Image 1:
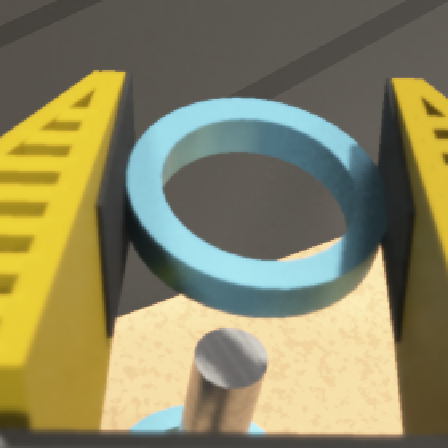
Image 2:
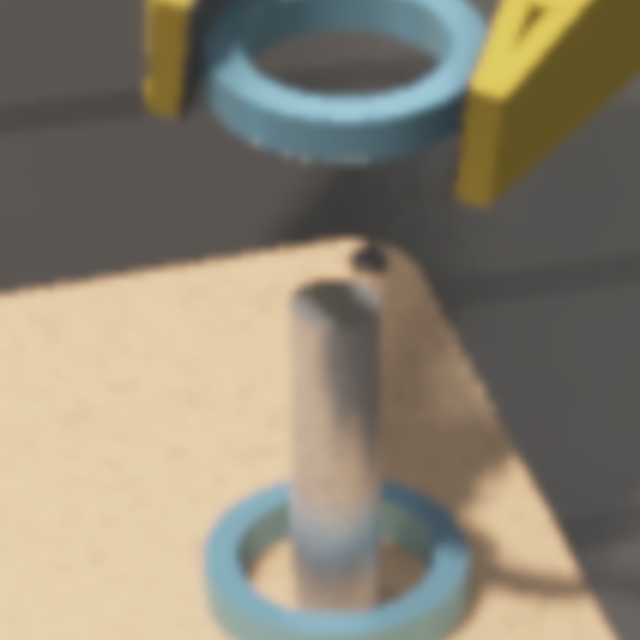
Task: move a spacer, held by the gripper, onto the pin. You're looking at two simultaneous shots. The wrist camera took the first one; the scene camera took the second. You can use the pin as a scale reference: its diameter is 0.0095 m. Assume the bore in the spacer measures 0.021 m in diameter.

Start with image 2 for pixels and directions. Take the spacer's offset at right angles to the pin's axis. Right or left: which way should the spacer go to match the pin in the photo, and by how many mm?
Left, 1.5 mm
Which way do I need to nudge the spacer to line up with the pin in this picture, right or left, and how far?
Left, 1.5 mm
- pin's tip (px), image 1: (231, 357)
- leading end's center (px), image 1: (252, 218)
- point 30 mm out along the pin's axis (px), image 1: (271, 192)
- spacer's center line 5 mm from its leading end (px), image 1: (260, 186)
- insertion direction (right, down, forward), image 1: [-0.18, 0.67, 0.72]
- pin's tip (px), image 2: (333, 302)
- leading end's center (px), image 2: (346, 86)
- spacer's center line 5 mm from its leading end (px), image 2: (346, 43)
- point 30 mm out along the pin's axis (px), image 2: (331, 51)
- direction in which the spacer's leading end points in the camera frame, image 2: [-0.02, 0.78, 0.62]
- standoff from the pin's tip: 26.0 mm
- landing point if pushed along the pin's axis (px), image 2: (348, 302)
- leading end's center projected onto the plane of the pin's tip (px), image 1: (220, 358)
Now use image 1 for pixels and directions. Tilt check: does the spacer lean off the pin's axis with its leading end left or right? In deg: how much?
0°
